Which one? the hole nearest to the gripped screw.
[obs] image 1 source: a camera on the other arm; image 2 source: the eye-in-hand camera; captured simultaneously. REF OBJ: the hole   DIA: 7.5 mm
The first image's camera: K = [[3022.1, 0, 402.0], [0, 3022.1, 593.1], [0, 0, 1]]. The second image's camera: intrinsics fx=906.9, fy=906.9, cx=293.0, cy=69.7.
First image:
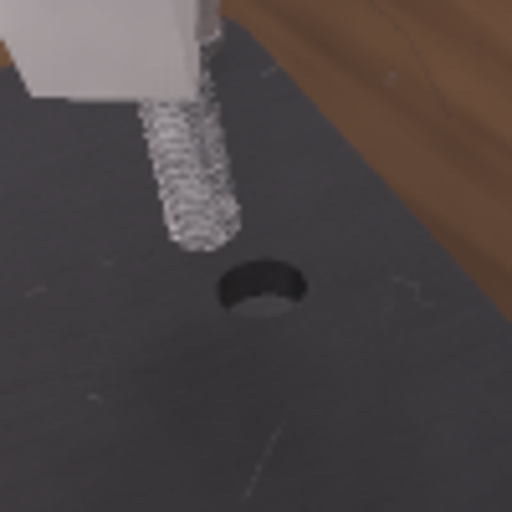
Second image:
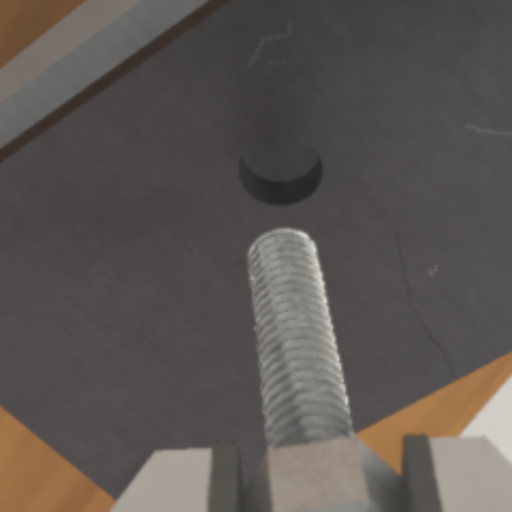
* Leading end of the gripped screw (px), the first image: (204, 226)
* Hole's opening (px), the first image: (261, 288)
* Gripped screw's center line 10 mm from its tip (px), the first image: (184, 136)
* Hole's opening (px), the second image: (280, 170)
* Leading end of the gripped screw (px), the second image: (281, 253)
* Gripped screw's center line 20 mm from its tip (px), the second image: (313, 456)
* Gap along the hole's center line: 6.4 mm
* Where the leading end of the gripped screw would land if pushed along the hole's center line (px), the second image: (281, 209)
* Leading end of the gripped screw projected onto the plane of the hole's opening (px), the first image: (212, 286)
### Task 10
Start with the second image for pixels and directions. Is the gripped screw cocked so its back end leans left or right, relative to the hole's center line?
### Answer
Right
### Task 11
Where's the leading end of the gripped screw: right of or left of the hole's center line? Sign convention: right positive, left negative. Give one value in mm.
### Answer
0.1
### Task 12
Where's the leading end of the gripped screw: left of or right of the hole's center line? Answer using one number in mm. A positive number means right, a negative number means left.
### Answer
0.1
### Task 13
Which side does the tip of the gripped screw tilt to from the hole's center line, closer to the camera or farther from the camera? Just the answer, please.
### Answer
Closer
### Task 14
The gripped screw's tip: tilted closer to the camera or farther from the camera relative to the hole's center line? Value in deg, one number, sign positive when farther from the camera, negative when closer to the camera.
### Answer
-3
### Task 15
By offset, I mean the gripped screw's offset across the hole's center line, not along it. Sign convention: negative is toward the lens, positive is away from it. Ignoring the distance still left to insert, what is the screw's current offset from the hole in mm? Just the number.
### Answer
4.2
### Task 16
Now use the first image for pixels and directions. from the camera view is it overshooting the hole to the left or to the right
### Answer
to the left
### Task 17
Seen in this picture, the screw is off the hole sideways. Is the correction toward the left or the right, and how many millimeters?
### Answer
Toward the right, 4.1 mm
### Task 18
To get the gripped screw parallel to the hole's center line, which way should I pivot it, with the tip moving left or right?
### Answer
Left
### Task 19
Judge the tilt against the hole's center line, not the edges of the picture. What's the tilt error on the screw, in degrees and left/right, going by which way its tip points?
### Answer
4° right
